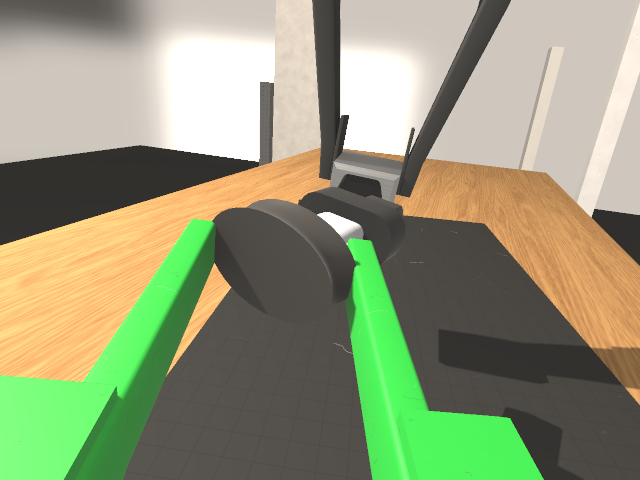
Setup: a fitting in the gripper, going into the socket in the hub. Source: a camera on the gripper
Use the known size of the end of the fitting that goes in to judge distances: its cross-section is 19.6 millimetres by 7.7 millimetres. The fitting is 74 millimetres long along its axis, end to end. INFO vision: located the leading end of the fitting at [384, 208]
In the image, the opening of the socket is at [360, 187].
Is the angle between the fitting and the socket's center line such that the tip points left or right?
right
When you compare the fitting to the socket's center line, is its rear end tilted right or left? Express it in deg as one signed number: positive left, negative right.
22
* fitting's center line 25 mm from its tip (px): [354, 222]
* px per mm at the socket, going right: 2.1
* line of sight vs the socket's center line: 17°
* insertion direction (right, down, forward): [0.23, -0.39, 0.89]
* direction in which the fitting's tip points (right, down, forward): [0.57, -0.27, 0.78]
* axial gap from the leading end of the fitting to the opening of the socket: 0.0241 m
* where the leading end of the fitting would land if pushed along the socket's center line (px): [389, 192]
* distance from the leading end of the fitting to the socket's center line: 0.0137 m
